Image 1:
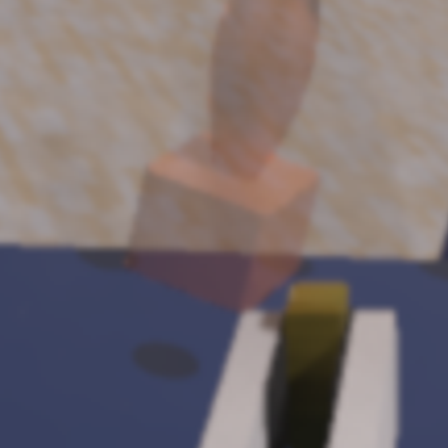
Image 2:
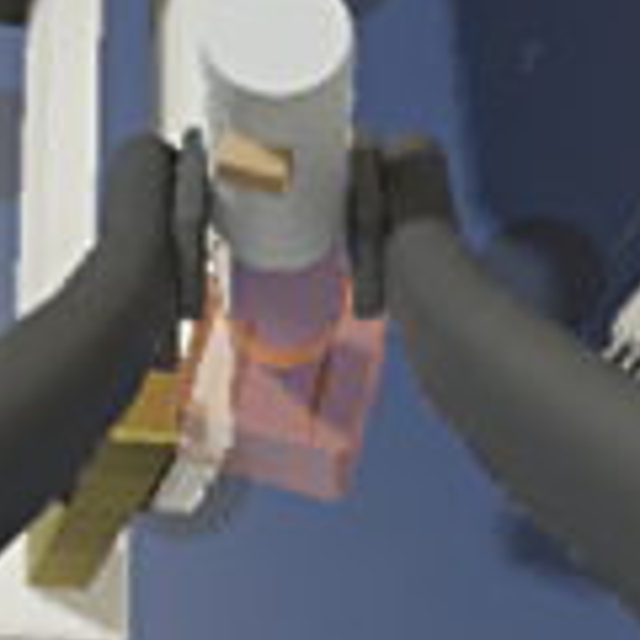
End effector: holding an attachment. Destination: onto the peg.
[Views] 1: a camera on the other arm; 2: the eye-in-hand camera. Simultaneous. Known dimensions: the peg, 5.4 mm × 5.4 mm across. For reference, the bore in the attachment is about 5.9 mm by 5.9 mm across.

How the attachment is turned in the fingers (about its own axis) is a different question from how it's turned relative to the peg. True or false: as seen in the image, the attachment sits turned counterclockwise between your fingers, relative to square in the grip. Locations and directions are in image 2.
False
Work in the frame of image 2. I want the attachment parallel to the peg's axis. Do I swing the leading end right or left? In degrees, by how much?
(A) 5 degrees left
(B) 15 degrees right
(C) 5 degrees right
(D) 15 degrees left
D
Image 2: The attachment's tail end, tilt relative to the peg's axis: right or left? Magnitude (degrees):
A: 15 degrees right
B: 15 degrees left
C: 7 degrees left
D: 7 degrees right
B
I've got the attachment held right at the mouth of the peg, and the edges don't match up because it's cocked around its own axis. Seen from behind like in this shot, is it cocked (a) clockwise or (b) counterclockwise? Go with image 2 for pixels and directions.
a
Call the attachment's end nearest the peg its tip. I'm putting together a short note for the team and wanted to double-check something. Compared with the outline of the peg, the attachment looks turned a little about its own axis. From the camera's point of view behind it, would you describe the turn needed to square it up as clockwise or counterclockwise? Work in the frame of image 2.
Counterclockwise
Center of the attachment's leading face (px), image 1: (212, 269)
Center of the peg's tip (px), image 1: (316, 292)
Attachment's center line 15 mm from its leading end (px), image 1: (247, 123)
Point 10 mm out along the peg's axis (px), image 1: (313, 194)
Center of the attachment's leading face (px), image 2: (280, 399)
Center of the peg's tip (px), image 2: (144, 402)
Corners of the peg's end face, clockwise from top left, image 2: (116, 373), (172, 377), (172, 432), (115, 427)
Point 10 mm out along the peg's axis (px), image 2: (173, 351)
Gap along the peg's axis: 2.4 mm
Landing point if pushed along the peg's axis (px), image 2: (272, 411)
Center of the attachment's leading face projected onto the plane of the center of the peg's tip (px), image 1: (214, 292)
